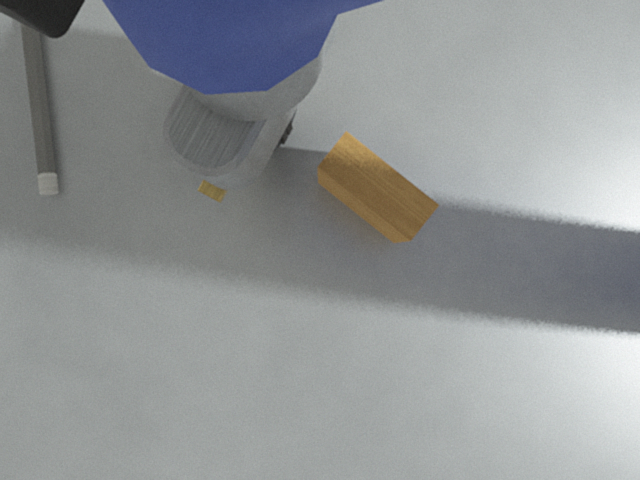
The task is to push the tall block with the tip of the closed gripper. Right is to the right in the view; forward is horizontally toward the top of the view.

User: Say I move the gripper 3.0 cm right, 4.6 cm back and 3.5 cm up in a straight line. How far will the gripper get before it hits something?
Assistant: About 3.7 cm
